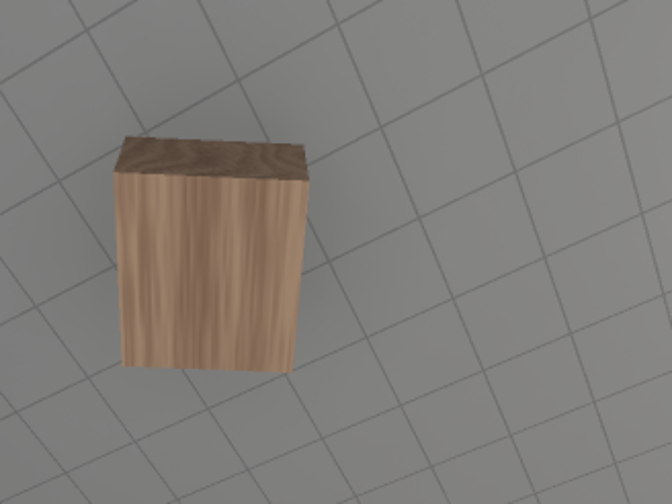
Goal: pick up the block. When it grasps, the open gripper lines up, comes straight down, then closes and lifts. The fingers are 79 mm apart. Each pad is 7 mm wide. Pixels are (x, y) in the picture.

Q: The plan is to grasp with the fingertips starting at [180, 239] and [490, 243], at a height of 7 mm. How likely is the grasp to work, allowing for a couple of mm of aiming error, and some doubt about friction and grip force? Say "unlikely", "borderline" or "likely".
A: unlikely
